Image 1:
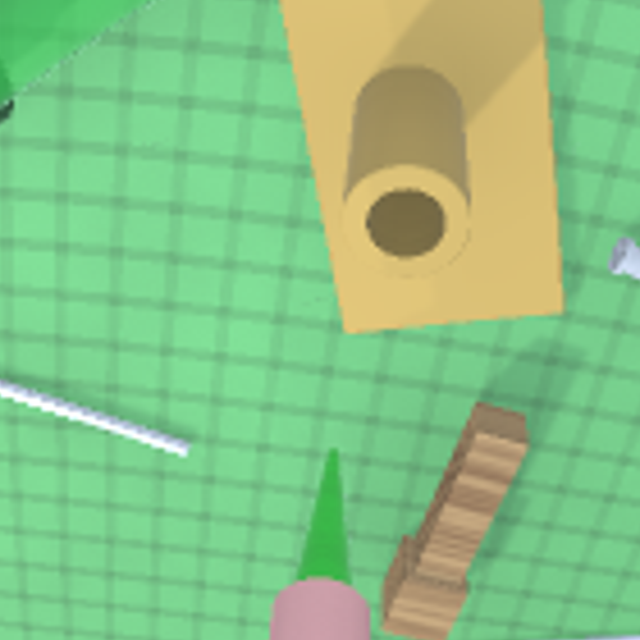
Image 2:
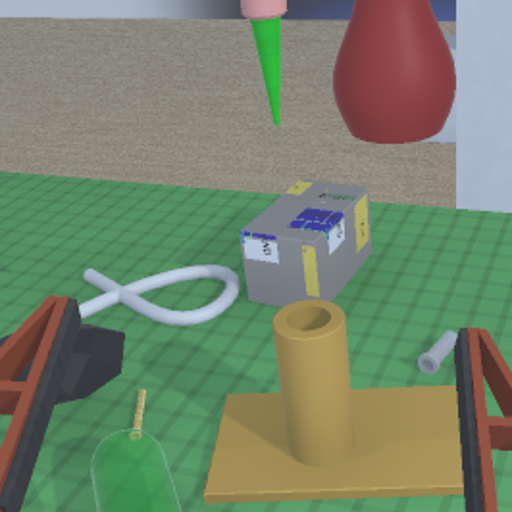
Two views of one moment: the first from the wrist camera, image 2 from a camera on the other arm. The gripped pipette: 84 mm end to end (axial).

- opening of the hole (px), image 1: (406, 223)
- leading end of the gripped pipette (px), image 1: (333, 453)
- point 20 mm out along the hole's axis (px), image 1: (405, 277)
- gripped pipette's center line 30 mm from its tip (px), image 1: (321, 609)
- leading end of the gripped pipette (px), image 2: (277, 124)
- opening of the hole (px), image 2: (308, 318)
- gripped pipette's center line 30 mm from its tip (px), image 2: (264, 14)
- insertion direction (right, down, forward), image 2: [0.07, 0.88, 0.48]
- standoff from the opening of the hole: 0.0696 m
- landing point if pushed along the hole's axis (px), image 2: (300, 334)
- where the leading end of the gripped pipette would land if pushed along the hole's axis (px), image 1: (354, 220)

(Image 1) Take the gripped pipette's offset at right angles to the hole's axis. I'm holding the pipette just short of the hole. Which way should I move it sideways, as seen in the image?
Right.

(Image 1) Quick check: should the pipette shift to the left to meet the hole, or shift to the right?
It should shift to the right.

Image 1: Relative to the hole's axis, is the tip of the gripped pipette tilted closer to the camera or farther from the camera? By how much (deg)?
0°
